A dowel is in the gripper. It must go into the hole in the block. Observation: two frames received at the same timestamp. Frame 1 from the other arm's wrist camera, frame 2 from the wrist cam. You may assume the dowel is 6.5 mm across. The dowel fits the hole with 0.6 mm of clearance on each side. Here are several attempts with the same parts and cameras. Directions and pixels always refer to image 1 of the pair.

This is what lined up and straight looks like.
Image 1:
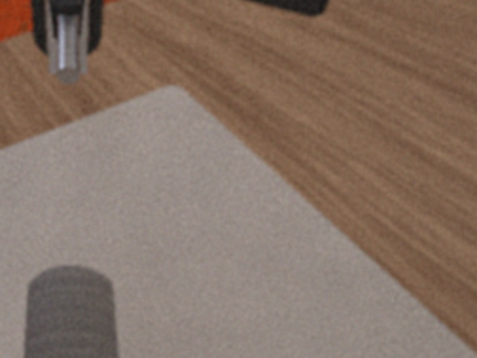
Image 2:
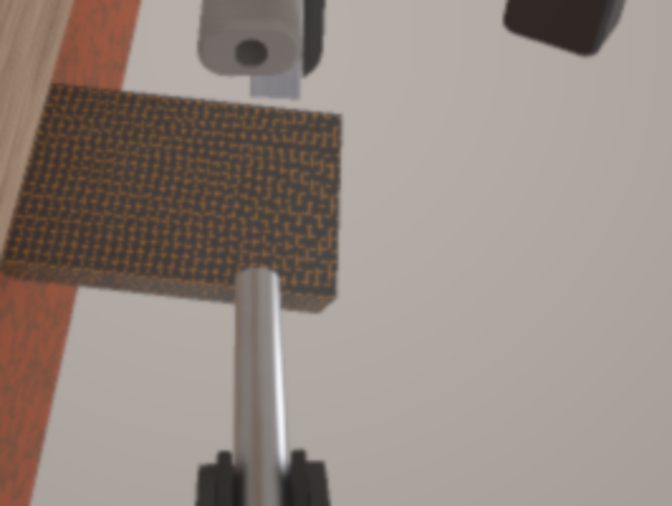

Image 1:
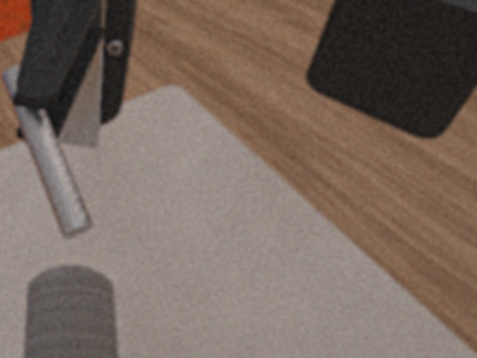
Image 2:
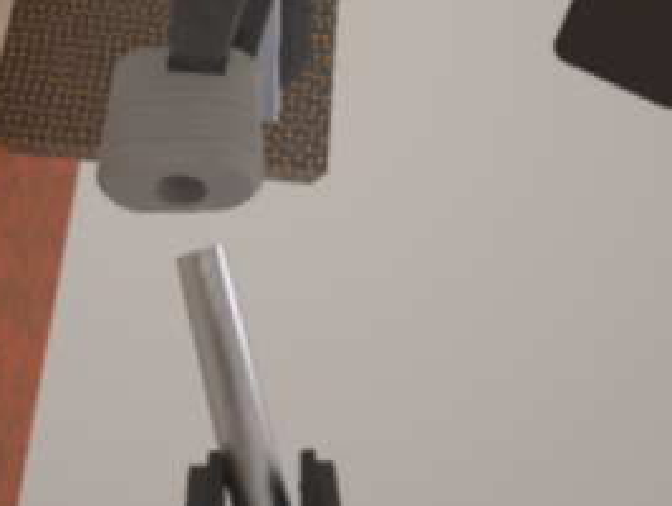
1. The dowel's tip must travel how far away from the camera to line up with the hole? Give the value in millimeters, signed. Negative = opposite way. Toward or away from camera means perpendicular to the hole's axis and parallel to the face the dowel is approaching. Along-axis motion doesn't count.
3.3
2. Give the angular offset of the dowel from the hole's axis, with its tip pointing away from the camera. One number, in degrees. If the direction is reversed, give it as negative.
16
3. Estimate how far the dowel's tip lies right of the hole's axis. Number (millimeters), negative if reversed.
1.7
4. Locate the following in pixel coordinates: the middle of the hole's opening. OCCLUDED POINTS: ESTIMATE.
(70, 292)
